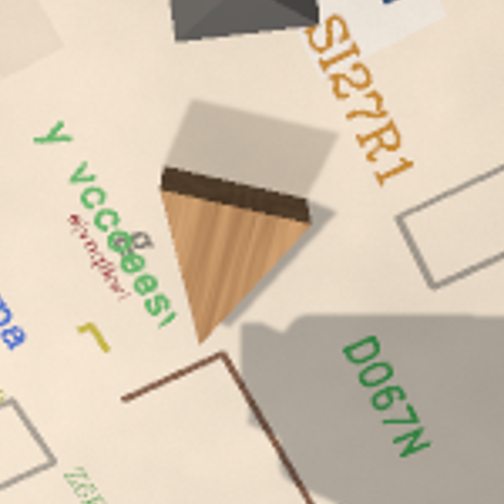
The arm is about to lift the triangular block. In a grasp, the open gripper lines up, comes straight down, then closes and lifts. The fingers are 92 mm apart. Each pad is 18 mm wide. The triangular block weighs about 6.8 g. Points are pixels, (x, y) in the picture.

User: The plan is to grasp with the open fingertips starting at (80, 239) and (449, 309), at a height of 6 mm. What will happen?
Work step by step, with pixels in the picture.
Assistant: Way in: clear.
The fingers overlap it by 11 mm from their tips.
Width at the pads: 23 mm
Once gripped, the pads press on it about 25° from head-on.
Weight: about 6.8 g
Center of mass: (223, 240), 7 mm horizontally from the middle of where it's gripped
The pads can hold that.
Answer: It's held firmly, and lifts cleanly.
